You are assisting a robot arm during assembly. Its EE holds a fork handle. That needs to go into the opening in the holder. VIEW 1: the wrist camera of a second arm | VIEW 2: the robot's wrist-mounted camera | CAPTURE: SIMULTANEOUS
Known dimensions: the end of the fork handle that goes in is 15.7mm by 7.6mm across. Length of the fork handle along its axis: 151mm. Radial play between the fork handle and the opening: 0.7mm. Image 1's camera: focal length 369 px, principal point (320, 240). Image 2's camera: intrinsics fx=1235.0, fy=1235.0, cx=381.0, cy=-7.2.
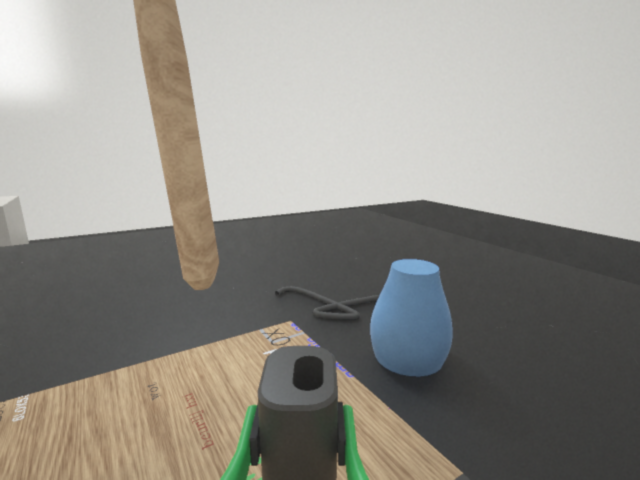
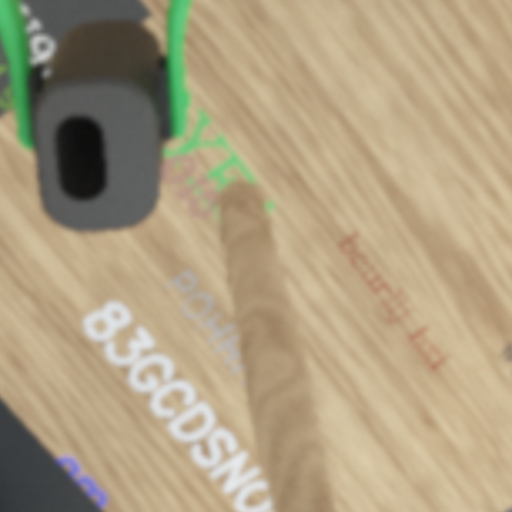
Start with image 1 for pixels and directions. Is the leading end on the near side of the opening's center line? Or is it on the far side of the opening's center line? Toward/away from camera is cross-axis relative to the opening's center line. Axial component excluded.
far side
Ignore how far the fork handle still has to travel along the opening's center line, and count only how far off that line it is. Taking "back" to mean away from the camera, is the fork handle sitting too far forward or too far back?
too far back
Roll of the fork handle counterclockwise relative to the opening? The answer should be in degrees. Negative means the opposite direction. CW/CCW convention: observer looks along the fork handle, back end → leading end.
3.8
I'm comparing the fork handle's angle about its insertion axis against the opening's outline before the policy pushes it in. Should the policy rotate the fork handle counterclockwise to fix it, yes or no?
No.
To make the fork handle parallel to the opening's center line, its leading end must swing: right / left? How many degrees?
left, 4.1°
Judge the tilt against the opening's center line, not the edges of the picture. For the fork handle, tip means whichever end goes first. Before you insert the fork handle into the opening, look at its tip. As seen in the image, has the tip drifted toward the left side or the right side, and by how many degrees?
The right side, 4.1 degrees
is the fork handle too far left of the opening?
yes
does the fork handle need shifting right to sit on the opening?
yes
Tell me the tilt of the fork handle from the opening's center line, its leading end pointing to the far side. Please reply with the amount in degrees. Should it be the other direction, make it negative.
1.5
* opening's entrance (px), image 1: (308, 372)
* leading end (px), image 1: (204, 282)
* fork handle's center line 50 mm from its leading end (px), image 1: (170, 87)
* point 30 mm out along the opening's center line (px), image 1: (307, 275)
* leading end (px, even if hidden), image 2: (241, 214)
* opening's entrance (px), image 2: (81, 158)
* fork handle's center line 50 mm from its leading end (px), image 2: (274, 371)
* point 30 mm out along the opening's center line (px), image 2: (61, 231)
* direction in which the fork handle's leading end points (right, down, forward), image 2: [-0.19, -0.22, 0.96]
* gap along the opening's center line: 27.7 mm
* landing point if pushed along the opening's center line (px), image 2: (237, 150)
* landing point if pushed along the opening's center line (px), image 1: (212, 370)
